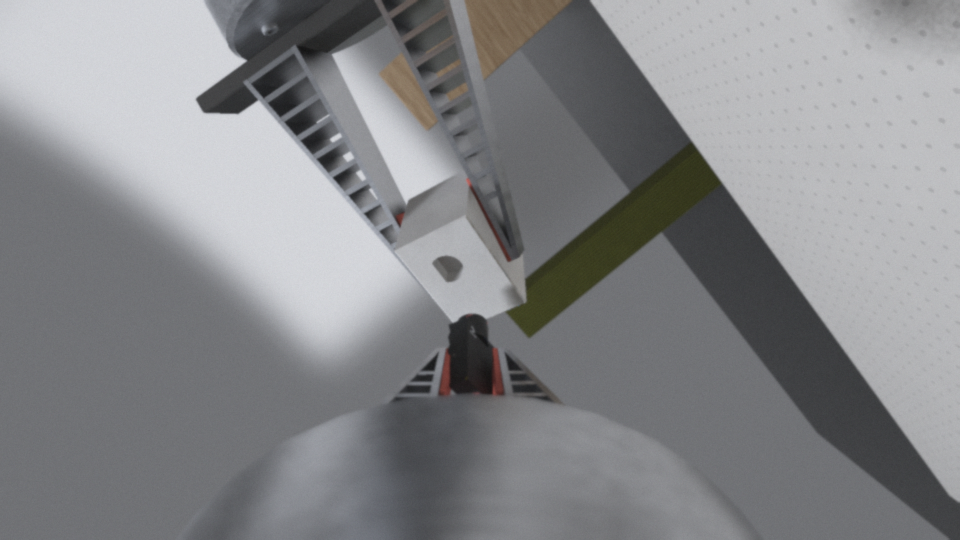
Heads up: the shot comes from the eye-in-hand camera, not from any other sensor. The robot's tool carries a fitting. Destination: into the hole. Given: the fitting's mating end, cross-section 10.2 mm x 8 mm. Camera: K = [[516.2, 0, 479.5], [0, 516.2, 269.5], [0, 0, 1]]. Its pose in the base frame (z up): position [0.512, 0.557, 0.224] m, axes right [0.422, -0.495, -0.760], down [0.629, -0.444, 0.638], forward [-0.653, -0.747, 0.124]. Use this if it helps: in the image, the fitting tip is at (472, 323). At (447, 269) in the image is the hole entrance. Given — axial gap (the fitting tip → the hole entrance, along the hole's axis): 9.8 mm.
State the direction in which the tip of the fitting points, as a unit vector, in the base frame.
[-0.91, -0.24, -0.33]
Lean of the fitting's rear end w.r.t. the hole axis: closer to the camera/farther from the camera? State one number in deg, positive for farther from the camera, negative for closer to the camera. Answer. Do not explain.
6
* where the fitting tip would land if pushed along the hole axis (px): (473, 303)
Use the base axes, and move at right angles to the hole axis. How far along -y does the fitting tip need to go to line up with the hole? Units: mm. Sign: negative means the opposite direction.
-15.4
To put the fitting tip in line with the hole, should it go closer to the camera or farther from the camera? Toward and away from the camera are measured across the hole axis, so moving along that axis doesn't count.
closer
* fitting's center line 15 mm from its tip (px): (472, 361)
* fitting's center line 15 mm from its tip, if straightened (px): (470, 357)
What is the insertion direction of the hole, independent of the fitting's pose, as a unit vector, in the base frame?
[-0.89, -0.35, -0.30]
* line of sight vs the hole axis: 37 degrees
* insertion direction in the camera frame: [0.02, -0.60, 0.80]
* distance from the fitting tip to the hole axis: 16.5 mm
